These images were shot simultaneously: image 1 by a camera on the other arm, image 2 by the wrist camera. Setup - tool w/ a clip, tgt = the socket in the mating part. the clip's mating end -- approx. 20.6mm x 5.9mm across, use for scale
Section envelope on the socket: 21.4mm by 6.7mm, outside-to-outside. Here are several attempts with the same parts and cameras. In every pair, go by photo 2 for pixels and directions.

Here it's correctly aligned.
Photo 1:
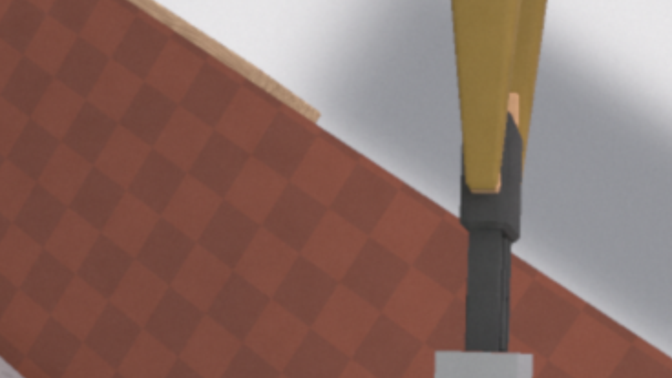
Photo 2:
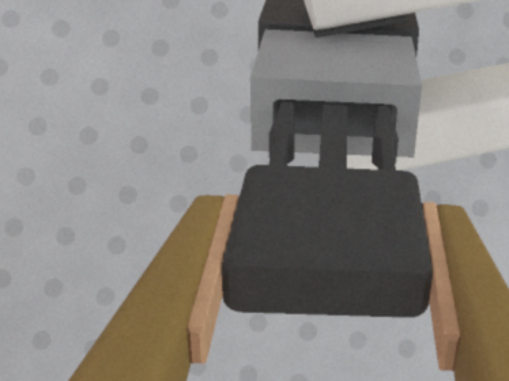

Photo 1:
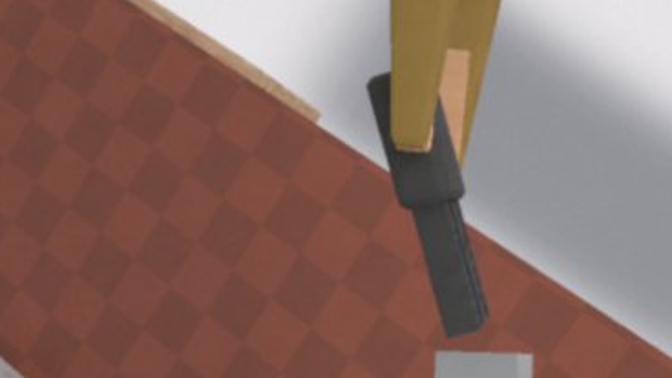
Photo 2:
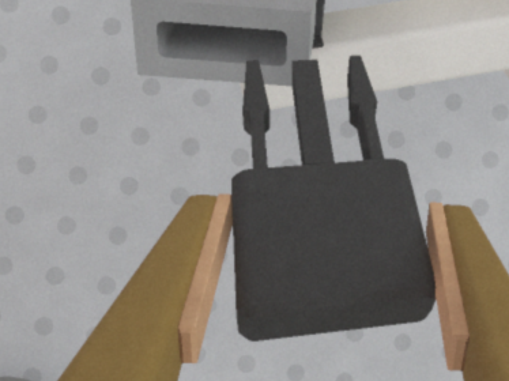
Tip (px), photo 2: (304, 70)
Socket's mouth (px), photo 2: (222, 44)

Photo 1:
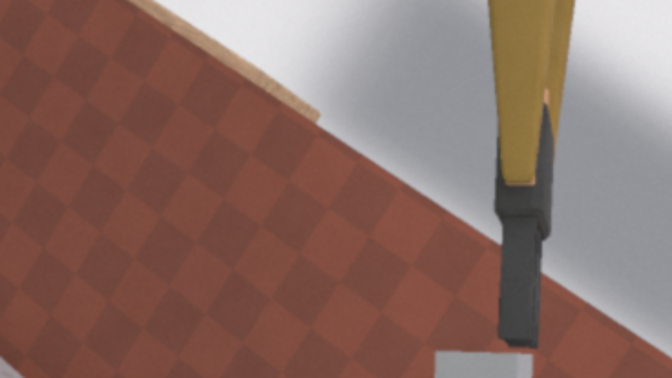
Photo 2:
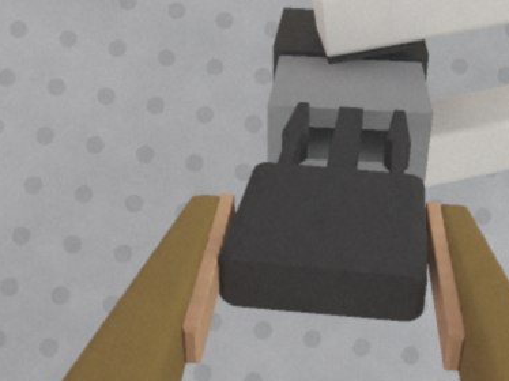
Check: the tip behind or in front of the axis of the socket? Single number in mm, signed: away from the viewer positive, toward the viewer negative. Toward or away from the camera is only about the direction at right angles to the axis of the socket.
-5.8
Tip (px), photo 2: (350, 121)
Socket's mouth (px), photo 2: (348, 144)
